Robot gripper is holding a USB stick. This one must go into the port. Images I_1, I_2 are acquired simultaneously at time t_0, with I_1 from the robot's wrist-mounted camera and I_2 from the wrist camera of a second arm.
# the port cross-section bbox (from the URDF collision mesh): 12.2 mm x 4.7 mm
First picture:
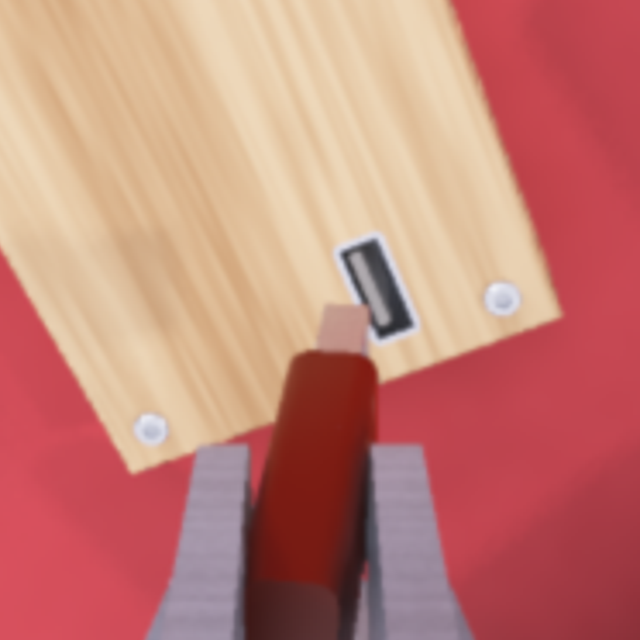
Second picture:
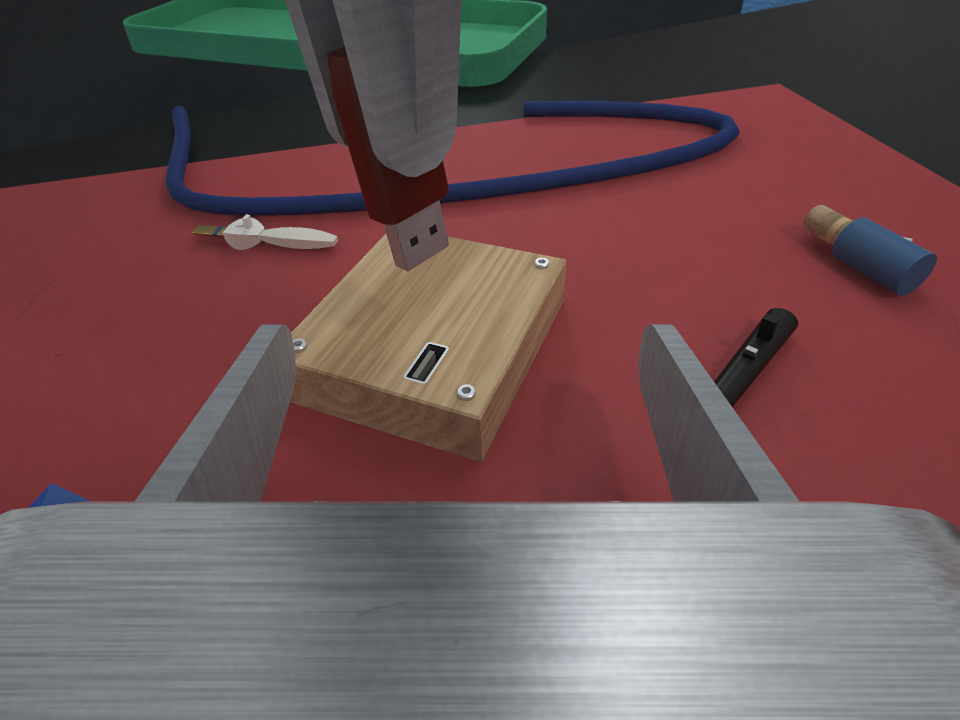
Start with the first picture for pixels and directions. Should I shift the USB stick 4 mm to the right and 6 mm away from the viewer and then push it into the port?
No. Swing the USB stick's rear end 7.0° to the right and 3.0° toward the viewer, pivoting on its tip. Twist it 23.0° anticlockwise, as seen from its rear end. Then make that move, and guide it straight in.
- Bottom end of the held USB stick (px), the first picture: [346, 356]
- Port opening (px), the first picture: [377, 289]
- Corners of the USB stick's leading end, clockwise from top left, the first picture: [324, 301], [370, 304], [368, 408], [323, 405]
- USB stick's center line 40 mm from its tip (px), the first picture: [295, 631]
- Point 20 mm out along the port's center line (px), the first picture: [384, 377]
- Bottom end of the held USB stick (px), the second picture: [422, 256]
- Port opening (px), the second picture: [426, 362]
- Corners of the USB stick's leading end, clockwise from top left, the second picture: [394, 266], [436, 240], [450, 246], [408, 272]
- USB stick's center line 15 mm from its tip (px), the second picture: [406, 191]
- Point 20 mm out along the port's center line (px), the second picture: [418, 293]
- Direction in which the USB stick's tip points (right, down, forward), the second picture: [0.17, 0.76, 0.63]
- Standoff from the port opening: 25 mm
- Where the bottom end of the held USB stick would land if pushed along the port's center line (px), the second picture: [432, 343]
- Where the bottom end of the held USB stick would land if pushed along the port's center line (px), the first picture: [342, 247]

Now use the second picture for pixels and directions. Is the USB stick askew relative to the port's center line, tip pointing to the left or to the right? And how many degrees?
Right, 6.8°

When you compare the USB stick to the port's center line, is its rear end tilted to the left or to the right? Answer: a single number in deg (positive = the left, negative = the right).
6.8

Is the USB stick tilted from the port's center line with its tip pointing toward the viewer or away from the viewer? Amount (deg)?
Toward, 3.3°

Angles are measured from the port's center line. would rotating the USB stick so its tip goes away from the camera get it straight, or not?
yes
